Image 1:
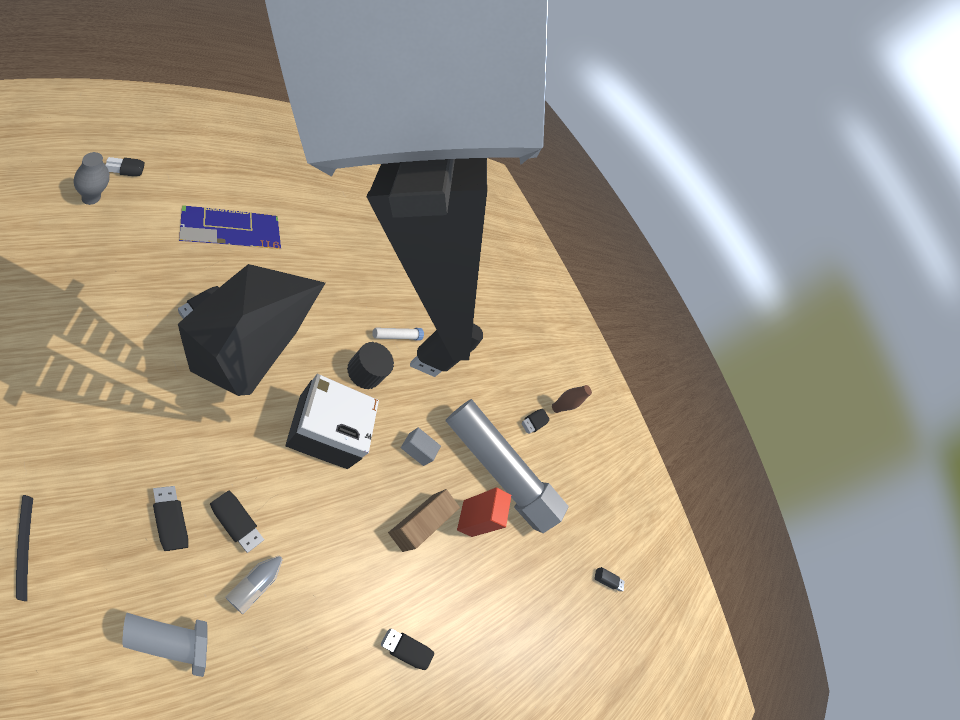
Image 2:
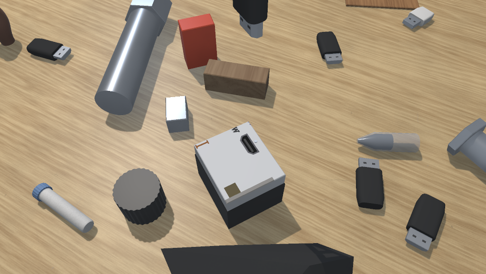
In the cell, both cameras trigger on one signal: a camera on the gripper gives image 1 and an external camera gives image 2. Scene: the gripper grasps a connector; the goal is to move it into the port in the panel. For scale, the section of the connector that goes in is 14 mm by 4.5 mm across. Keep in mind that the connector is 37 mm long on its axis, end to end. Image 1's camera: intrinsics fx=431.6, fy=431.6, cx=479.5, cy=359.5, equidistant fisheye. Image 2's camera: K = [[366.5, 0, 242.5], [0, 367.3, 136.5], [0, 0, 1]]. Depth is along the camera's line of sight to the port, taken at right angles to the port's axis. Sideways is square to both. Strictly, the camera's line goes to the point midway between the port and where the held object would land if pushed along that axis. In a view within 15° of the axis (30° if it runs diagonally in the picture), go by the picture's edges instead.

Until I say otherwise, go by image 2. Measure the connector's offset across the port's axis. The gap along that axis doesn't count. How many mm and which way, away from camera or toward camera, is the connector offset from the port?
1 mm away from the camera.
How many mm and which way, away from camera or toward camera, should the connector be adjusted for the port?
1 mm toward the camera.
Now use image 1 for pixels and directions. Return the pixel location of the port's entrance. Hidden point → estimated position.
[348, 431]
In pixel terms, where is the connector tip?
[422, 368]
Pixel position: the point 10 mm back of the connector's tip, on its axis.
[434, 358]
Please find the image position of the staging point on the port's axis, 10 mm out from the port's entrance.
[354, 425]
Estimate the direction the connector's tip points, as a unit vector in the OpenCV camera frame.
[-0.61, 0.47, 0.63]
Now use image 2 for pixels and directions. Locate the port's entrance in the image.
[248, 144]
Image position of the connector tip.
[249, 29]
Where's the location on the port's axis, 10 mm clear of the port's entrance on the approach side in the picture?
[248, 135]
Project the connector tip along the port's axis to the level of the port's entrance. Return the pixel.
[247, 143]
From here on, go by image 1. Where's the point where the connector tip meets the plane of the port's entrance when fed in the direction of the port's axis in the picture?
[349, 431]
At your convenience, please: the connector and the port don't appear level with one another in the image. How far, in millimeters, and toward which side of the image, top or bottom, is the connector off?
Toward the bottom, 1 mm
